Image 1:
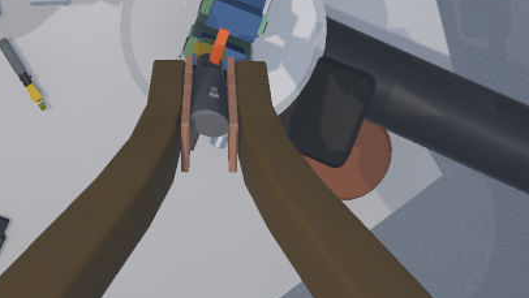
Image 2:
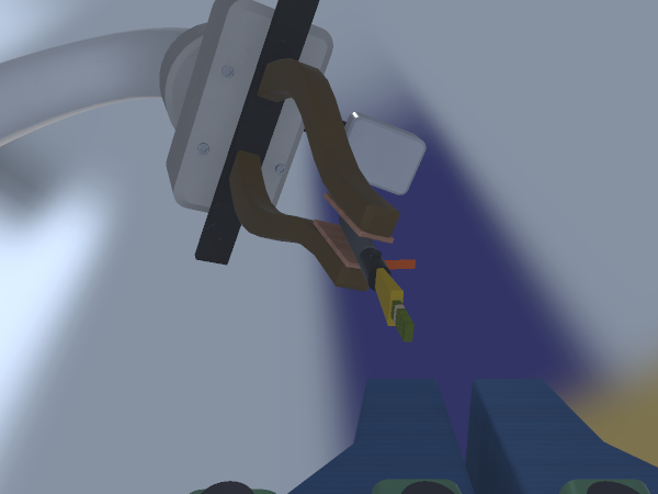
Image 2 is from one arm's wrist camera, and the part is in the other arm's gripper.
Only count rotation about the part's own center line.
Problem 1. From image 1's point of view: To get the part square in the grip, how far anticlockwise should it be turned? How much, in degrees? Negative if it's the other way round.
18

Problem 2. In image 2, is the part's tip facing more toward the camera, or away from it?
Toward
